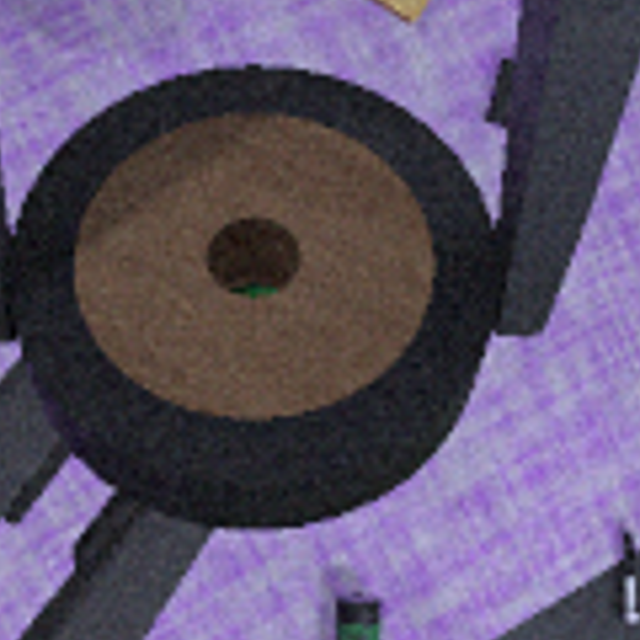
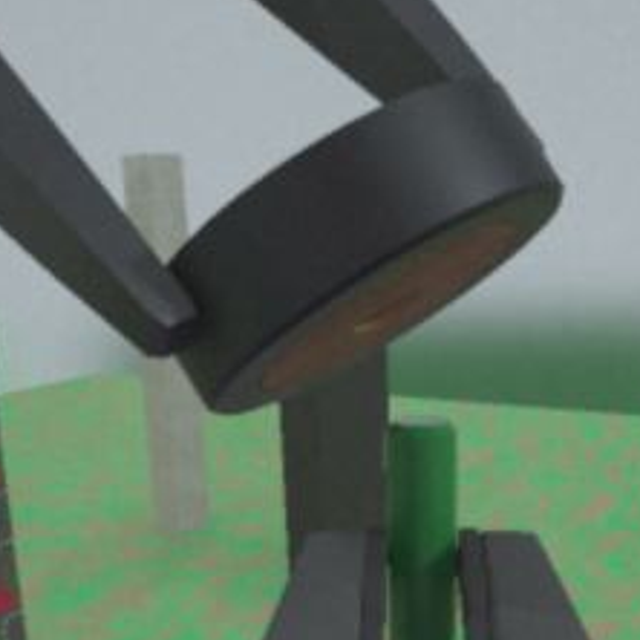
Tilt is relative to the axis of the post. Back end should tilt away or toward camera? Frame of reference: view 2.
toward
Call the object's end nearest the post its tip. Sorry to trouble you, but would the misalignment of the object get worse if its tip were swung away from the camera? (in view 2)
No
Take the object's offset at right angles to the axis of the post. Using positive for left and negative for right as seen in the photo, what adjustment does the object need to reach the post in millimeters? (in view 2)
-3.6 mm
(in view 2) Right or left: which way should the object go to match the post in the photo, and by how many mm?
Right, 3.6 mm
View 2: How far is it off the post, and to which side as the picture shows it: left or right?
3.6 mm to the left
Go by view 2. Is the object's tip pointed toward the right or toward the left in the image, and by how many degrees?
Toward the right, 31°
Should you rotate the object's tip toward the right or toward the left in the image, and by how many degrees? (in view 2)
Toward the left, 31°
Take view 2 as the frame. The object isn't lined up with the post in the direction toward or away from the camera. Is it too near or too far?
Too near
